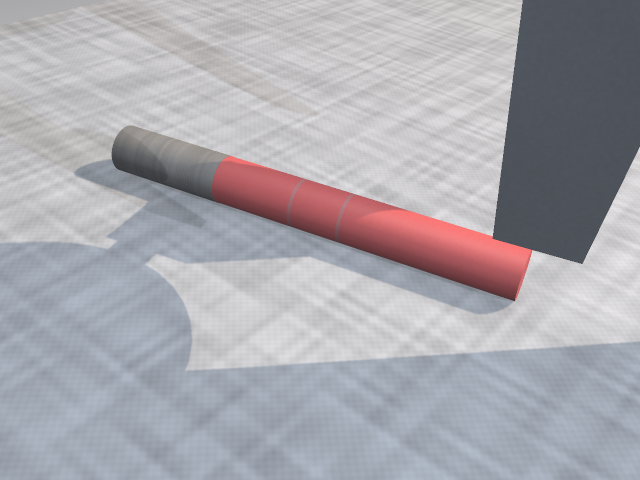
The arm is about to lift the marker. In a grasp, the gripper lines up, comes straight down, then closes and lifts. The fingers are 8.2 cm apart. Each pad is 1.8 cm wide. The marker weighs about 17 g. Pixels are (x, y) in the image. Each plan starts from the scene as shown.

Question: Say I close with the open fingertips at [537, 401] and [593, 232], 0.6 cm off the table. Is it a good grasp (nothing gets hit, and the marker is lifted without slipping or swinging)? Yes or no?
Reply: No

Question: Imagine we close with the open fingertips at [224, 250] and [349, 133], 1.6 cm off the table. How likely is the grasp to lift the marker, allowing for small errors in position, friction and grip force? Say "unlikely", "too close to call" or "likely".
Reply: unlikely

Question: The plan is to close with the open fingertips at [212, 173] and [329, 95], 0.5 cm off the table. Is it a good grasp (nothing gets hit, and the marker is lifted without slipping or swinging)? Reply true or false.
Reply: false

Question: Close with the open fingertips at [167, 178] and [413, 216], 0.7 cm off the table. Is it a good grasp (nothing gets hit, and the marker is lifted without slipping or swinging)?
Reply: No.

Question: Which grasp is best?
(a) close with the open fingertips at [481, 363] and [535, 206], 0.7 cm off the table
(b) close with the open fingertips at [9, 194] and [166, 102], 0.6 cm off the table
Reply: (a)
